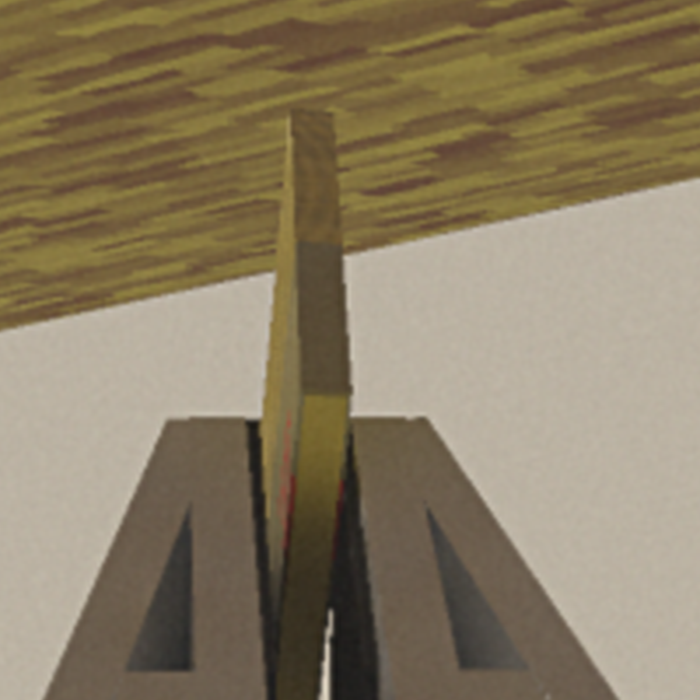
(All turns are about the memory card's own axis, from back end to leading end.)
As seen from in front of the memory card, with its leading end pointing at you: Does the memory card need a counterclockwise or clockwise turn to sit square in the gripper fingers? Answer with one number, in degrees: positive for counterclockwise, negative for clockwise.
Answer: -4
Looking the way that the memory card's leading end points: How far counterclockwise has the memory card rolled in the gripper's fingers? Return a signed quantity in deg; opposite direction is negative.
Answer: -4
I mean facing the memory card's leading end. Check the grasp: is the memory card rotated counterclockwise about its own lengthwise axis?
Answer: Yes
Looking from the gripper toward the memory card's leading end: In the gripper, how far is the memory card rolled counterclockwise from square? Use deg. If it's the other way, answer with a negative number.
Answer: -4
